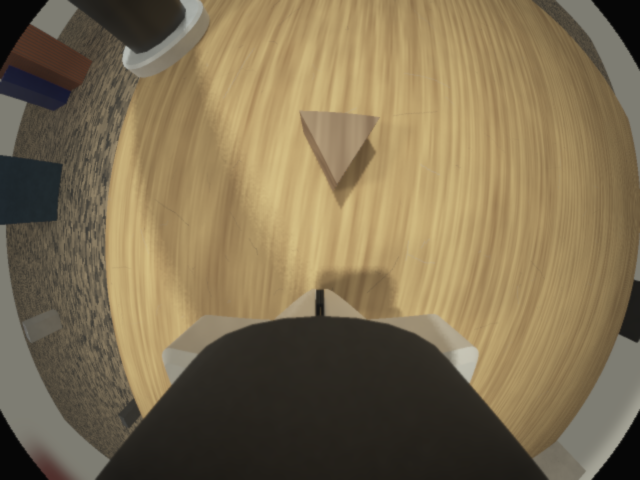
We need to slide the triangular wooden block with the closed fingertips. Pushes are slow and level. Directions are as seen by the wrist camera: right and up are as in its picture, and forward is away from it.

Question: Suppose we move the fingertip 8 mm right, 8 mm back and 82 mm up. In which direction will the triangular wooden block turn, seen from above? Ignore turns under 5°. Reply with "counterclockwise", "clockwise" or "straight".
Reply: straight
